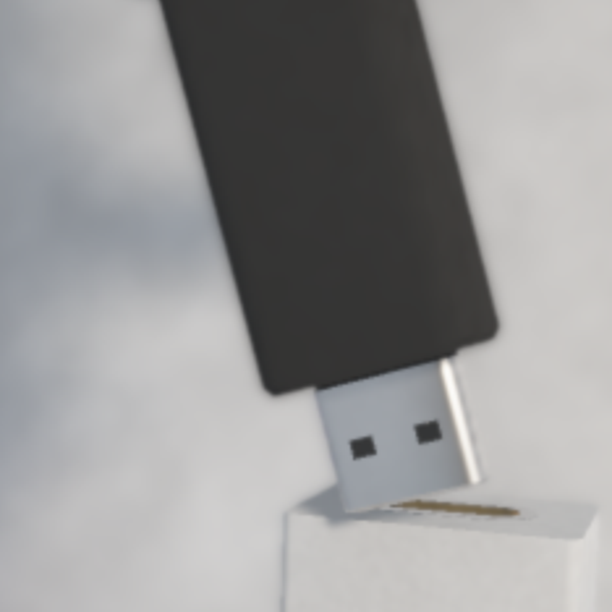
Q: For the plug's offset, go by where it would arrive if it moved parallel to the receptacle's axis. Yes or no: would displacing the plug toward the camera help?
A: No
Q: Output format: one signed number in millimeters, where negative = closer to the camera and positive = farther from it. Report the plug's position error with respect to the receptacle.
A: -7
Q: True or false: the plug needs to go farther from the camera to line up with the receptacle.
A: True
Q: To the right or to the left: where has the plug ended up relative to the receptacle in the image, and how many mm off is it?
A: To the left, 2 mm
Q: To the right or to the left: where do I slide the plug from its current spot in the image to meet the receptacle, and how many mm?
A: To the right, 2 mm
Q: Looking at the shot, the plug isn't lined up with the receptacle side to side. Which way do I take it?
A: Right
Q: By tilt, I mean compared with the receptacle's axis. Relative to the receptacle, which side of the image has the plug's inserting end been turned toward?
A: Right
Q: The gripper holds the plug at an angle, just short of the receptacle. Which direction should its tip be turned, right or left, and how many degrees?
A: Left, 16.8 degrees
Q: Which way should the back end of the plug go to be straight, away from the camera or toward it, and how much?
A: Toward the camera, 3.0 degrees.
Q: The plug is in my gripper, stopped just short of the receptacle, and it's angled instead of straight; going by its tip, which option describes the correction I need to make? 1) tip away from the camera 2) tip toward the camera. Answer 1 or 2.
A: 1
